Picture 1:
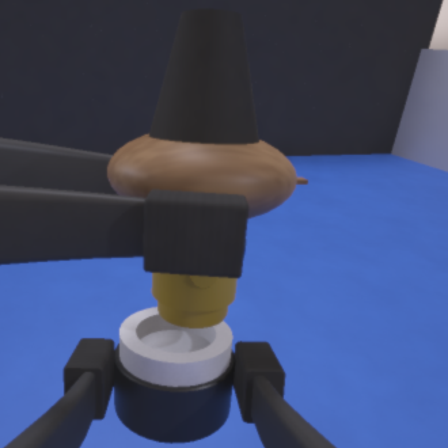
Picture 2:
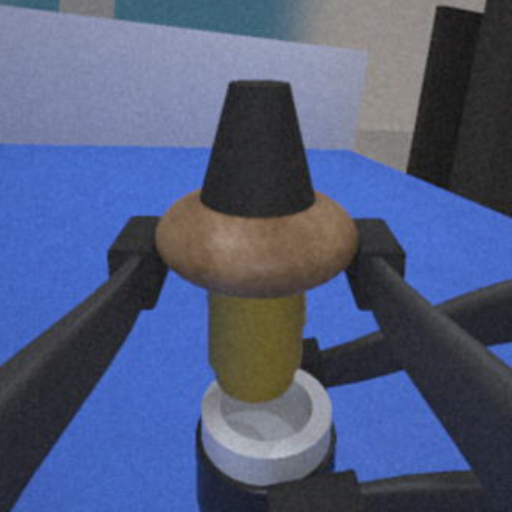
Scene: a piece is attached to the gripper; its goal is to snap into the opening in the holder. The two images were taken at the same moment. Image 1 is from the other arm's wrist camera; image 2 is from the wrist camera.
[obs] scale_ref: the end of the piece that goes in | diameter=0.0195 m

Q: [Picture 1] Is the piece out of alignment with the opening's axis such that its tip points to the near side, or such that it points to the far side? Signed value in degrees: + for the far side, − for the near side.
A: 0
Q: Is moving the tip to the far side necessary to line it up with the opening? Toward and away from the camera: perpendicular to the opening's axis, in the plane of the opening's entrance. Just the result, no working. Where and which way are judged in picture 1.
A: No
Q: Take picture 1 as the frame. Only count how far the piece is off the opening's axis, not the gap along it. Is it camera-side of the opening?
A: No.
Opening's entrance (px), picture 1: (176,331)
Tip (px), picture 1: (192,312)
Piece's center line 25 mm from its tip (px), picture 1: (197,224)
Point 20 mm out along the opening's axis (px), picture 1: (179,263)
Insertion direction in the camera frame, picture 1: [-0.05, 0.93, 0.37]
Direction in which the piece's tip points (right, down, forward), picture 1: [-0.05, 0.93, 0.37]
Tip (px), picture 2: (254,375)
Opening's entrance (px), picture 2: (266,404)
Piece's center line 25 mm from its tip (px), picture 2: (256,282)
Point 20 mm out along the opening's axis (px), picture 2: (267,329)
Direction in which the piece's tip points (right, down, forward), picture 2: [-0.02, 0.98, 0.22]
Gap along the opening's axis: 4.7 mm
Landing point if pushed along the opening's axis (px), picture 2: (254,391)
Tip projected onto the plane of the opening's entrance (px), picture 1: (191,327)
